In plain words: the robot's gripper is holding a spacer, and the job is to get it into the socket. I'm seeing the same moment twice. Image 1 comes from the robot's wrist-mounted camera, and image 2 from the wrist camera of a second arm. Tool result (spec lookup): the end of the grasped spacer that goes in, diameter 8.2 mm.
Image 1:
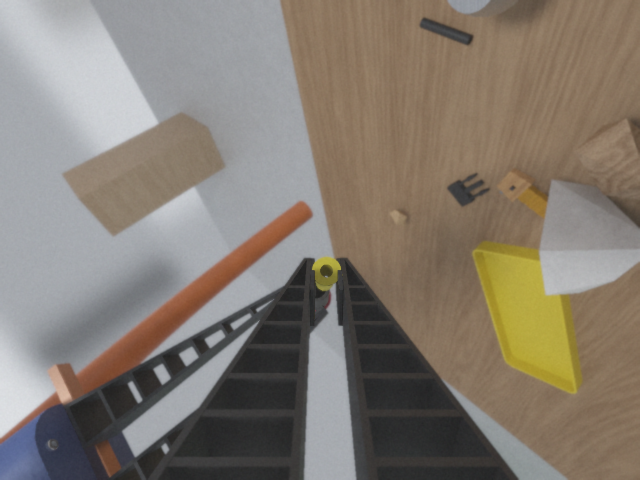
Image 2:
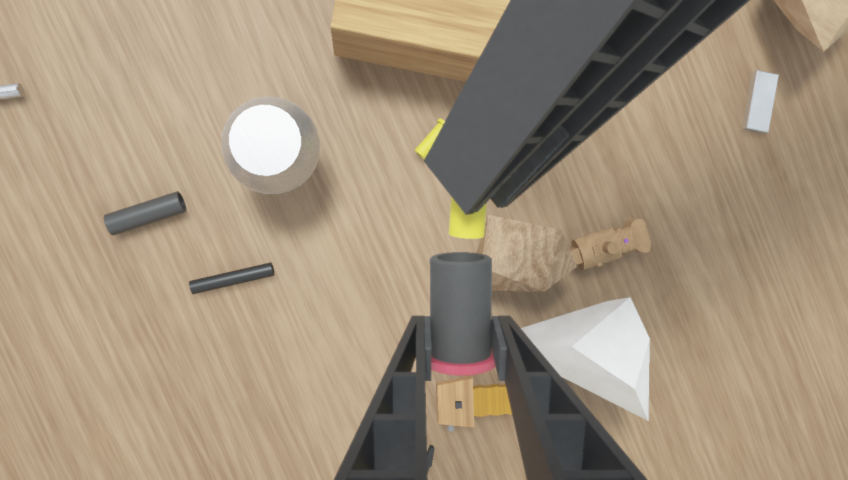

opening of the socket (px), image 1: (314,286)
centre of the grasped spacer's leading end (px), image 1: (324,281)
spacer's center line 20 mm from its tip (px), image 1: (326,273)
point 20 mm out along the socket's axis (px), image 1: (314,275)
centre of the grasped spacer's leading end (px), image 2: (466,234)
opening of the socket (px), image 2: (460,257)
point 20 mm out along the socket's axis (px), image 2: (460,168)
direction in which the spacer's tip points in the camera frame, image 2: [-0.06, 0.98, 0.20]
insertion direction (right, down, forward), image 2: [0.01, 0.99, 0.16]
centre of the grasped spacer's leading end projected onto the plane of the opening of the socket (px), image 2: (466,253)
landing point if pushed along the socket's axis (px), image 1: (324,283)

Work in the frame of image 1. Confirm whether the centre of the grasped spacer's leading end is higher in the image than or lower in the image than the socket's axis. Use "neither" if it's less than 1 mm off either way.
higher

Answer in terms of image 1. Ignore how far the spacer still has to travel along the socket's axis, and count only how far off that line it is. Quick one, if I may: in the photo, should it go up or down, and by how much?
Down, 1.4 mm

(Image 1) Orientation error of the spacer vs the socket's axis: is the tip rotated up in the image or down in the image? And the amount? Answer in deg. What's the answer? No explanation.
up, 4.5 degrees

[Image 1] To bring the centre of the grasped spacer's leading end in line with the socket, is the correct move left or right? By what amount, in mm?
left, 4.5 mm

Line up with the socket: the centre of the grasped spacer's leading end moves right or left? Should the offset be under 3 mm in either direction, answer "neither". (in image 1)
left

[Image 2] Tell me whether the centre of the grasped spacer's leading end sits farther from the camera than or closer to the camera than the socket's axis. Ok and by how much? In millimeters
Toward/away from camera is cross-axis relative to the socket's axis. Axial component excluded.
farther, 4.5 mm

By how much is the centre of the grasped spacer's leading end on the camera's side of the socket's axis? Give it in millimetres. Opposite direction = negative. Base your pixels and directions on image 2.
-4.5
